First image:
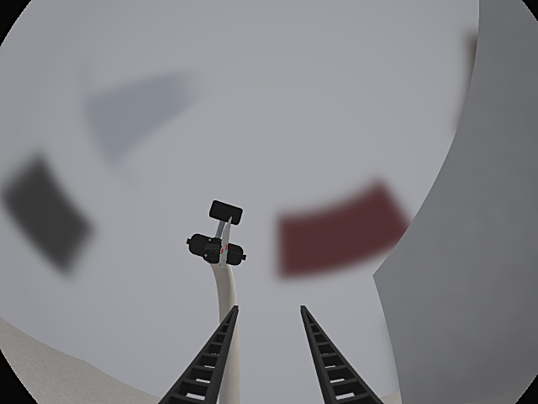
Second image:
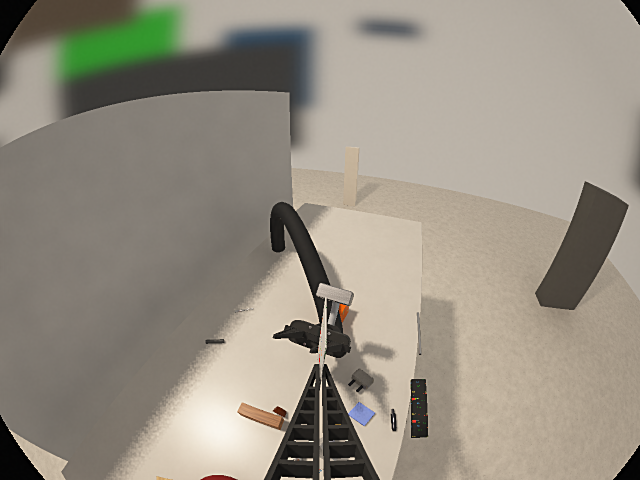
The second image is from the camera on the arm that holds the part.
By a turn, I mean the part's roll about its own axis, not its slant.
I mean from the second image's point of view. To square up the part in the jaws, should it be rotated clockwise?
No

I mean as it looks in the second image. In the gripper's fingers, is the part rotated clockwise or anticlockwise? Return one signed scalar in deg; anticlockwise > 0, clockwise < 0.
-7
